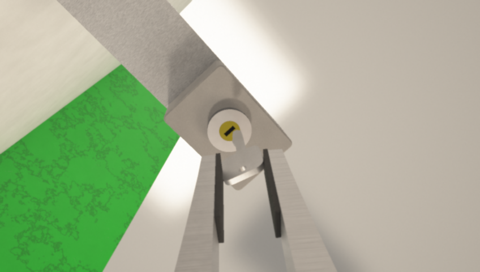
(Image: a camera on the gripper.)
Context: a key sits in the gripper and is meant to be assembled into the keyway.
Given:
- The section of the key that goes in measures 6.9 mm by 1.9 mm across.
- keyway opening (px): (229, 131)
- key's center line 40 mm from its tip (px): (242, 167)
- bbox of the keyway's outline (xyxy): [223, 125, 235, 136]
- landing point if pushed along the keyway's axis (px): (233, 127)
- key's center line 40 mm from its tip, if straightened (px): (244, 157)

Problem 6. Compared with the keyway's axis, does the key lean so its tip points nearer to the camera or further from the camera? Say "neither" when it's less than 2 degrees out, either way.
nearer

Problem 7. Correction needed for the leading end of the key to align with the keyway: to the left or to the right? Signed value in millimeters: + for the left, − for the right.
3

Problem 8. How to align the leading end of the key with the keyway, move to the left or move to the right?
left

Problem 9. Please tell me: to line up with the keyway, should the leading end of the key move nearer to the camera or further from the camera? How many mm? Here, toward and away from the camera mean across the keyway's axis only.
further, 2 mm

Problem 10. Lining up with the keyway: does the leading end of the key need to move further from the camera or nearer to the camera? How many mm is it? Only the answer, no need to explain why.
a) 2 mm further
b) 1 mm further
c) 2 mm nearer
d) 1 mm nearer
a

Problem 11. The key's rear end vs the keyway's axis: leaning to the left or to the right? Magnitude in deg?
left, 3 degrees

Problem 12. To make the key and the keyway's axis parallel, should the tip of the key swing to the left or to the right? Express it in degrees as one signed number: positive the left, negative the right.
3

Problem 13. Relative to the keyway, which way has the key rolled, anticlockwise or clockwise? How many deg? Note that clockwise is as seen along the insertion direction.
clockwise, 16 degrees

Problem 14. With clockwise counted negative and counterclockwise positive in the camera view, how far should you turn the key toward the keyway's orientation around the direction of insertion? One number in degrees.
+16°

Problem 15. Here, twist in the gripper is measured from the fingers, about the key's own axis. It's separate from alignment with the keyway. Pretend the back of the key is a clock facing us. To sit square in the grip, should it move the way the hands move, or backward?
It should move the way the hands move, 20°.

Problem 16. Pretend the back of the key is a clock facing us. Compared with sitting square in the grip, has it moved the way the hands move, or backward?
It has moved backward, 20°.
